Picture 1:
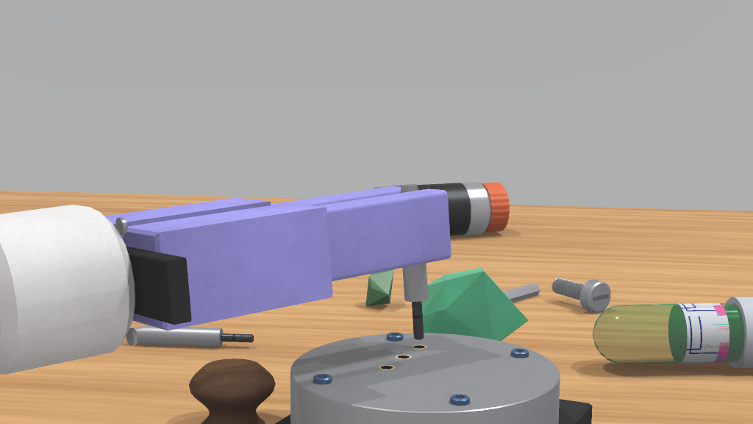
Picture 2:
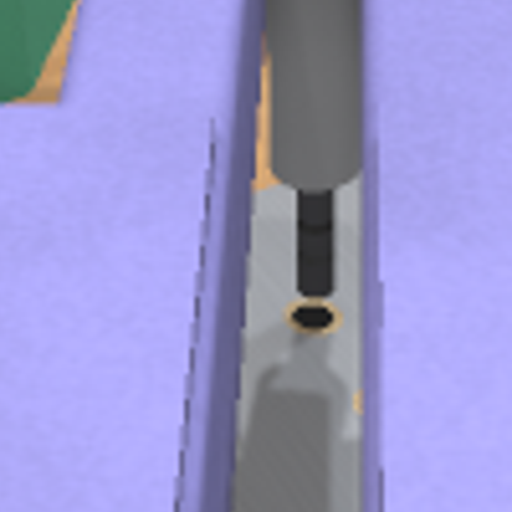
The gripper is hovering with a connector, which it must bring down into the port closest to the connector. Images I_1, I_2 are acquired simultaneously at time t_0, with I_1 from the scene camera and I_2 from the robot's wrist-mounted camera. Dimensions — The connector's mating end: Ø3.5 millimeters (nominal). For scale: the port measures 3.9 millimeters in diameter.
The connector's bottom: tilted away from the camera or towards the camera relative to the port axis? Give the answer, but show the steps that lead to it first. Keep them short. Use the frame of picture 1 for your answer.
If it were straight, the connector would be seen about 74° from end-on
It's seen about 77° from end-on
Its tail end leans 77 - 74 = 3° away from the camera, so its bottom points towards the camera
Answer: Towards
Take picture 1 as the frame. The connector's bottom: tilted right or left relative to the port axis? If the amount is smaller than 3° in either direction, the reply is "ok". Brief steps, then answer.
Bottom at (419, 339)
50 mm back along its center line: (409, 196)
If it were straight, that would be at (420, 196)
The difference has a component of 11.0 px left
At about 2.93 px/mm, that's 11.0 / 2.93 = 3.8 mm
Its tail end leans asin(3.8 / 50) = 4° that way, so its bottom points right
Answer: Right
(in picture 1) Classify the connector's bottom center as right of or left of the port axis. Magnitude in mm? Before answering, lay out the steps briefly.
Bottom at (419, 339), port at (419, 347)
Gap along the axis ≈ 2.9 mm
Pushed straight in, it lands at (419, 347)
Its miss has a component of 0.4 px left
Scale that way ≈ 2.88 px/mm
Offset = 0.4 / 2.88 = 0.1 mm
Answer: 0.1 mm left
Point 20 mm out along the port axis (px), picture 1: (420, 290)
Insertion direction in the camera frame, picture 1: [-0.01, 0.99, 0.17]
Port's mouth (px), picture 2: (313, 317)
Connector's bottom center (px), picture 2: (316, 292)
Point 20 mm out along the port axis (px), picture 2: (330, 132)
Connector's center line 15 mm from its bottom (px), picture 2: (315, 155)
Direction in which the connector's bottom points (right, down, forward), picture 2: [0.00, 0.91, 0.41]
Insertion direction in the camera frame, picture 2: [-0.08, 0.92, 0.38]
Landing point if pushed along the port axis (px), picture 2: (314, 318)
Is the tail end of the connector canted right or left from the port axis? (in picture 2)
Left
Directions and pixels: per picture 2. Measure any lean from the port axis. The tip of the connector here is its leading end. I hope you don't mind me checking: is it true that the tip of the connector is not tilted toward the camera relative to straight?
Yes
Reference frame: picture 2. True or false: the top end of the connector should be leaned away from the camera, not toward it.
True
